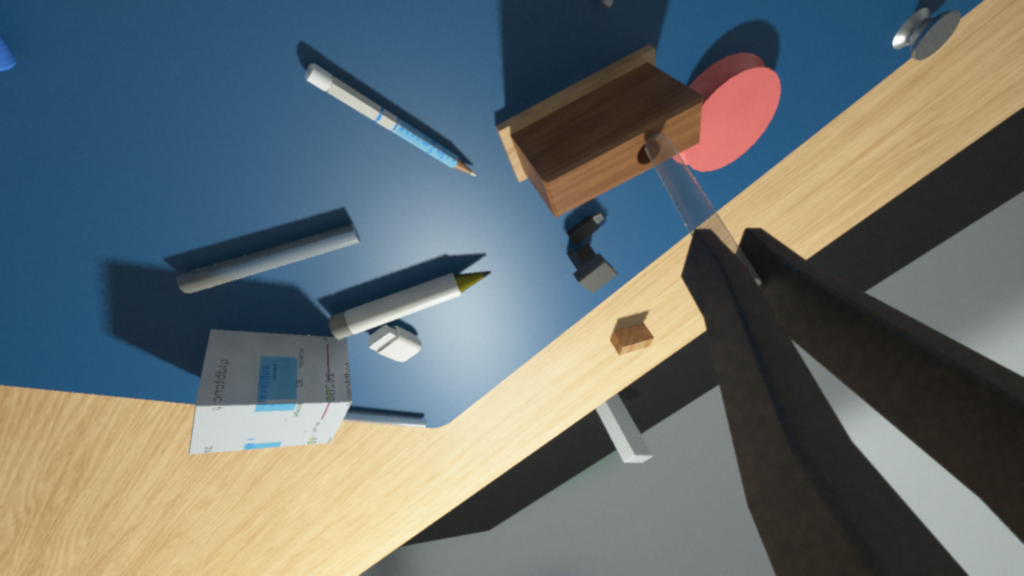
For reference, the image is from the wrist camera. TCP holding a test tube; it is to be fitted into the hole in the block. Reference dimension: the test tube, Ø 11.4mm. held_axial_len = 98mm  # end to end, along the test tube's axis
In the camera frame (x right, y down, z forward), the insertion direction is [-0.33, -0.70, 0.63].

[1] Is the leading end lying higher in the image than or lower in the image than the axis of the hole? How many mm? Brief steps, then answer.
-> Leading end at [656, 143], hole at [648, 152]
Gap along the axis ≈ 3.5 mm
Pushed straight in, it lands at [652, 140]
Its miss has a component of 11.7 px toward the top of the picture
Scale that way ≈ 2.23 px/mm
Offset = 11.7 / 2.23 = 5.2 mm
Final answer: Higher, 5.2 mm

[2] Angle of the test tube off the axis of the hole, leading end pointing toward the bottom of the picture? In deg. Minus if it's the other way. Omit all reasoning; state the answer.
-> -10

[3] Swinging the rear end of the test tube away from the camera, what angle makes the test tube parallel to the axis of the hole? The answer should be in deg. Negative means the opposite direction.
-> 15

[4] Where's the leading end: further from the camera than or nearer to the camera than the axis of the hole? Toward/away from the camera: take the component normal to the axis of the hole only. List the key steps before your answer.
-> Leading end at [656, 143], hole at [648, 152]
Gap along the axis ≈ 3.5 mm
Pushed straight in, it lands at [652, 140]
Its miss has a component of 5.5 px nearer to the camera
Scale that way ≈ 1.36 px/mm
Offset = 5.5 / 1.36 = 4.0 mm
Final answer: Nearer
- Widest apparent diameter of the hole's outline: 29 px
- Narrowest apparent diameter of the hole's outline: 18 px
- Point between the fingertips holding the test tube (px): [719, 253]
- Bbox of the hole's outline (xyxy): [636, 139, 660, 164]
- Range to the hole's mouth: 22.0 cm
